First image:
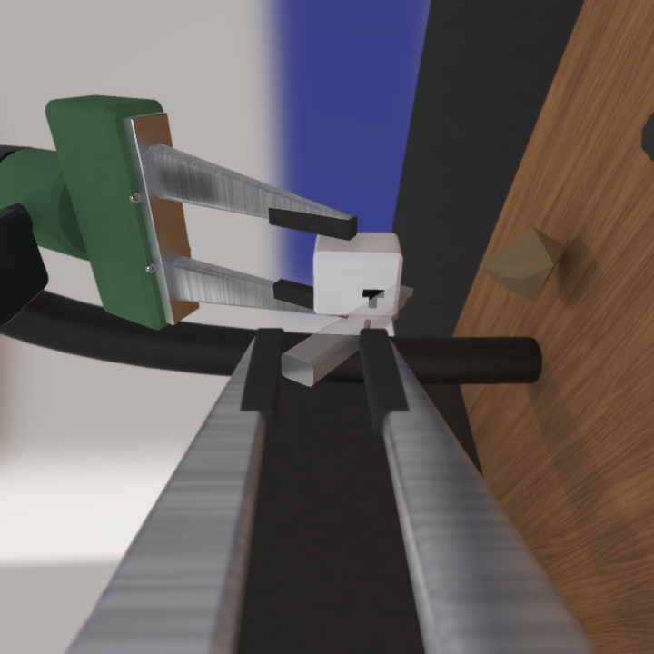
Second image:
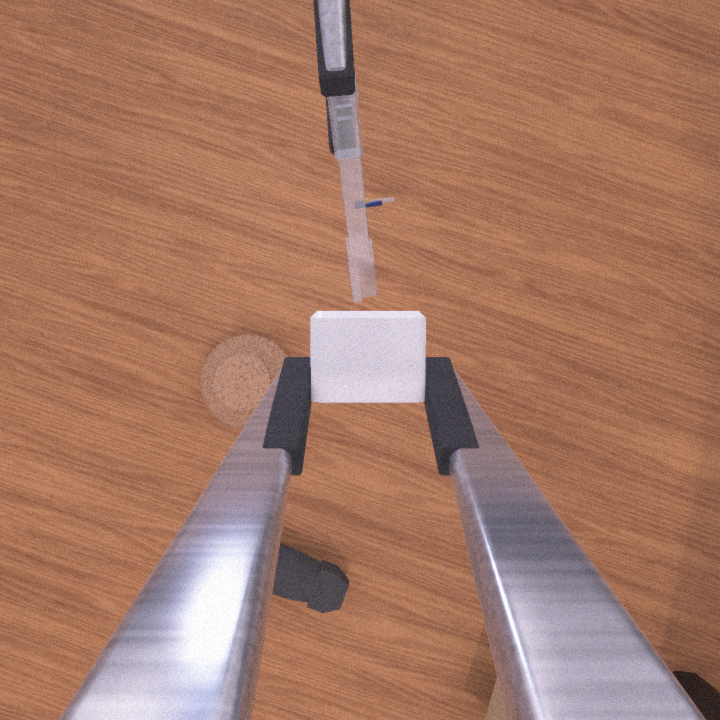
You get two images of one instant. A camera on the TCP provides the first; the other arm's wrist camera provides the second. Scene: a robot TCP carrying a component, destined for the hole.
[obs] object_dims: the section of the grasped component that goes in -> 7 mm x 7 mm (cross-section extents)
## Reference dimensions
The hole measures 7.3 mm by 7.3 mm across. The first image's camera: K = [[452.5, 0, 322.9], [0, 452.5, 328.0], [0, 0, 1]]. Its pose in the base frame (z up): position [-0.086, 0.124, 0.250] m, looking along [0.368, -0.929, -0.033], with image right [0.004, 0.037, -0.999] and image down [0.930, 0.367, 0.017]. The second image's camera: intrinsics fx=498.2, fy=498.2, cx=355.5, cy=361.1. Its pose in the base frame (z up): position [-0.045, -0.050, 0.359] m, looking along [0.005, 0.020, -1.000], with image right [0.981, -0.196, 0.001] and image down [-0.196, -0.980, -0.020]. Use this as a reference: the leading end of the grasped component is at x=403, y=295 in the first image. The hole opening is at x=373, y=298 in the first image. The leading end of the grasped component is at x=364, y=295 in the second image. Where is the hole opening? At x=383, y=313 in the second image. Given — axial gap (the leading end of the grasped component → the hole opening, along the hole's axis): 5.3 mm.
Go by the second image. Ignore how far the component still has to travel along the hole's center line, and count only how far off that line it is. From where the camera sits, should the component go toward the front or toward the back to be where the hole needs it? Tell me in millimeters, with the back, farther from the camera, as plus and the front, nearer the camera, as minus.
-10.0 mm
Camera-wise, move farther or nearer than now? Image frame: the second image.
Nearer
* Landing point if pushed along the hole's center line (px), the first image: x=401, y=288
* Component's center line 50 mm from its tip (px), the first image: x=325, y=349
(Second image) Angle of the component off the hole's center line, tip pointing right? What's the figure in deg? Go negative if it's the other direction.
5
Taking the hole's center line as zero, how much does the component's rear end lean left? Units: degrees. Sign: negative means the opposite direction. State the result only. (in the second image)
5
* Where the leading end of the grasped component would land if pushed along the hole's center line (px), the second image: x=364, y=314
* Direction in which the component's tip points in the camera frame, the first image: [0.55, -0.35, 0.75]
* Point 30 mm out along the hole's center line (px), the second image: x=384, y=199
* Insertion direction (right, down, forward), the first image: [0.05, -0.54, 0.84]
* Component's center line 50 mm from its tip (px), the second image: x=342, y=102
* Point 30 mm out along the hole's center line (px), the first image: x=376, y=345
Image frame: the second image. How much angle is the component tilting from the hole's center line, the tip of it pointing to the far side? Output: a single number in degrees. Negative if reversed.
31
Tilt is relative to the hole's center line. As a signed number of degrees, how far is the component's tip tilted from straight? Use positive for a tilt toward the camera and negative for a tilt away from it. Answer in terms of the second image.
-31°
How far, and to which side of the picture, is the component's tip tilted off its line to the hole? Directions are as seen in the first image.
29° to the right
